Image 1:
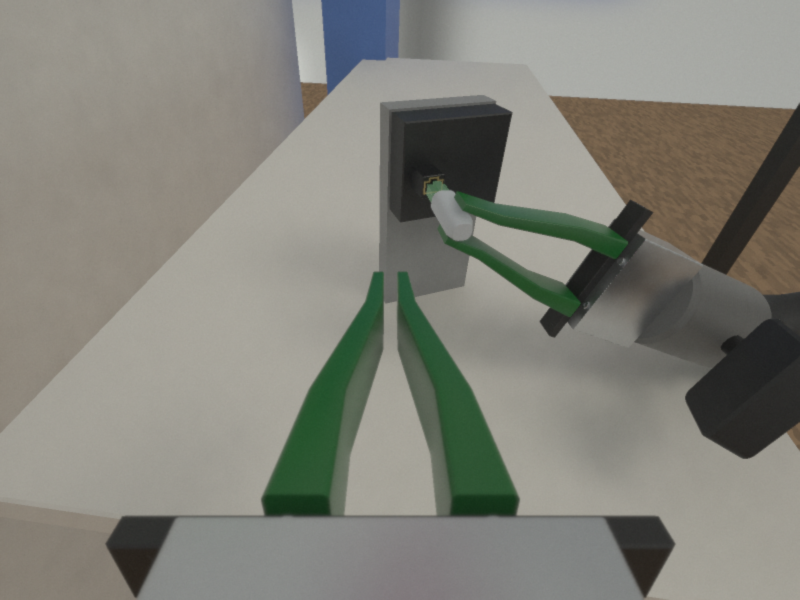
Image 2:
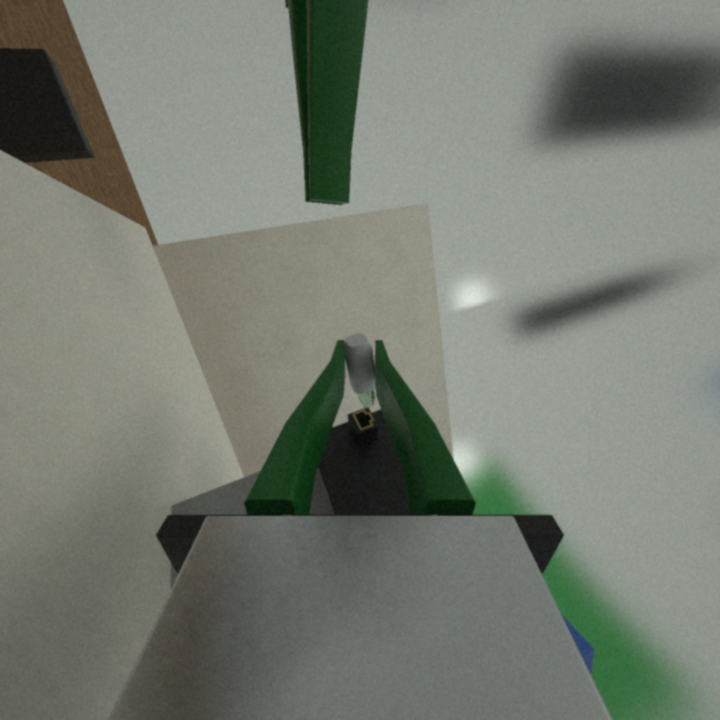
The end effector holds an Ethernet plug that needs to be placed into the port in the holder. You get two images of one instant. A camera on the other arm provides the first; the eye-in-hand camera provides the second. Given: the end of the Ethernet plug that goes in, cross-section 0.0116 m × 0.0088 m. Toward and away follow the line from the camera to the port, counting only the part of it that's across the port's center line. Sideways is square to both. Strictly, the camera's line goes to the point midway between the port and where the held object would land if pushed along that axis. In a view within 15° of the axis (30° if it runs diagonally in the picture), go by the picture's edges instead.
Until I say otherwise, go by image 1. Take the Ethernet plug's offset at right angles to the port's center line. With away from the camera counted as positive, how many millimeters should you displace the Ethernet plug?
6.2 mm
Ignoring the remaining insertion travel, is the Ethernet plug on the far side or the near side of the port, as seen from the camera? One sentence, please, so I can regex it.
It is on the near side.
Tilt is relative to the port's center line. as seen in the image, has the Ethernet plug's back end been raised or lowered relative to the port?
it's been lowered.
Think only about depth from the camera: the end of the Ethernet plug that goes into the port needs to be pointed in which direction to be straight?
Toward the camera
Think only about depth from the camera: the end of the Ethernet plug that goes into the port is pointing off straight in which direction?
Away from the camera
